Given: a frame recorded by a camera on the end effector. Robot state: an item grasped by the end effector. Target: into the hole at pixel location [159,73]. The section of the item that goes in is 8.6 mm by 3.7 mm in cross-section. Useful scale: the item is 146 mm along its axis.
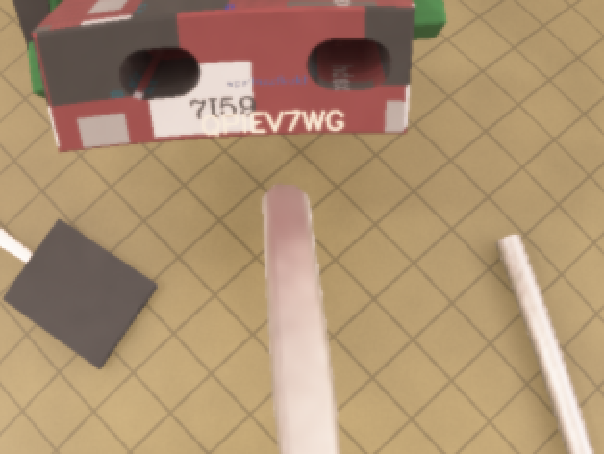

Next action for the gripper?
Tilt the item's back end 4° to the left, pivoting on its leading end. Roll it 6° anticlockwise, as seen from its back end. Shift the item 27 mm to the left and 15 mm toward the viewer. Then slide it straight in.
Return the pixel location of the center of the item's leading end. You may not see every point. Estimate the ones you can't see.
(284, 189)
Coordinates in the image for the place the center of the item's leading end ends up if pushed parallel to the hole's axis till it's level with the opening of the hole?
(285, 166)
